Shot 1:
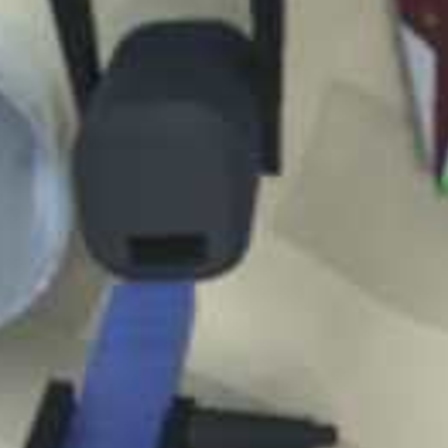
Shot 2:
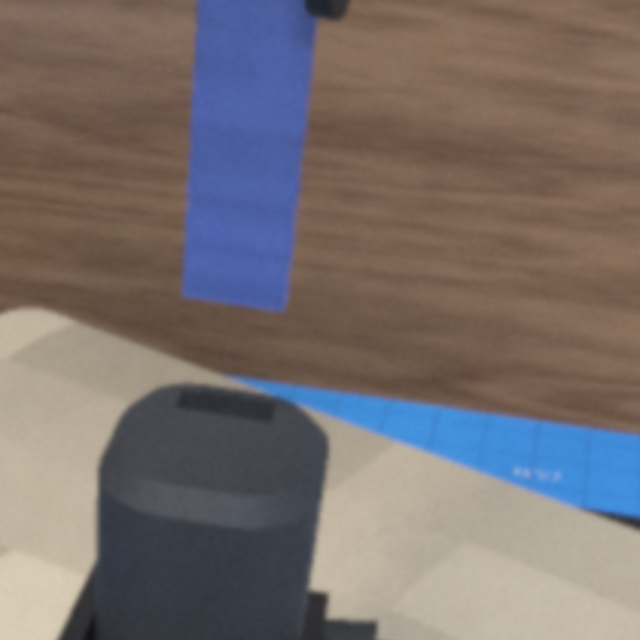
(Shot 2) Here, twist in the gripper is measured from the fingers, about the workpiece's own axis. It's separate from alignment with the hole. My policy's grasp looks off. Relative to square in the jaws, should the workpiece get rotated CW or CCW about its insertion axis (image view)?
CW

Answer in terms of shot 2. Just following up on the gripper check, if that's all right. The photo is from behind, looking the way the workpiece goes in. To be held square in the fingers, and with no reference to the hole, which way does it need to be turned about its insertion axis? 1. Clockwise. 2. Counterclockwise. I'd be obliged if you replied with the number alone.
1
